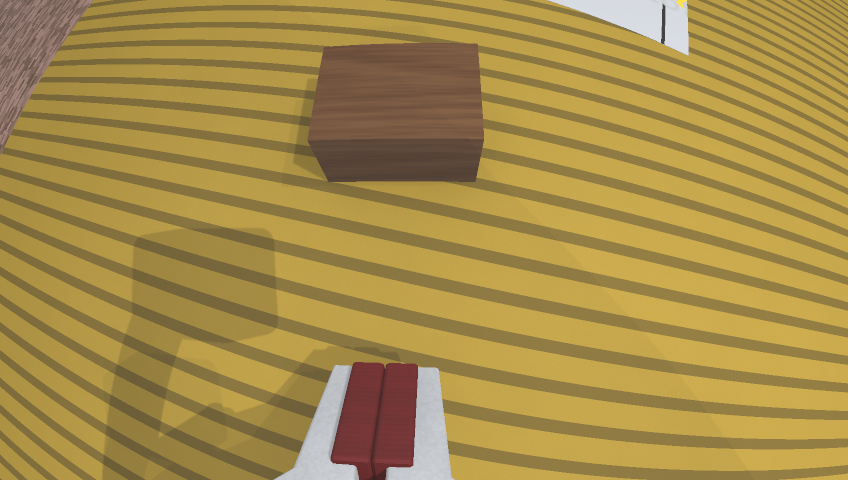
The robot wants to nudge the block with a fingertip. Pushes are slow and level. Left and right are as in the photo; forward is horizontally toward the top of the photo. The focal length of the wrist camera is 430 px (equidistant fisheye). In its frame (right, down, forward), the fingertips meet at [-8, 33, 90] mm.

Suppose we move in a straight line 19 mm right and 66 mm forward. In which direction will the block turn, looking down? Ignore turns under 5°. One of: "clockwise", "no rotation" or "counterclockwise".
counterclockwise

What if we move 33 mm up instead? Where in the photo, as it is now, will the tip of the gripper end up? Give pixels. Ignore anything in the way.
[363, 399]

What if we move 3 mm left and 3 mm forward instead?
[372, 377]

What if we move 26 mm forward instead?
[390, 277]

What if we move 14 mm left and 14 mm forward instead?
[327, 326]
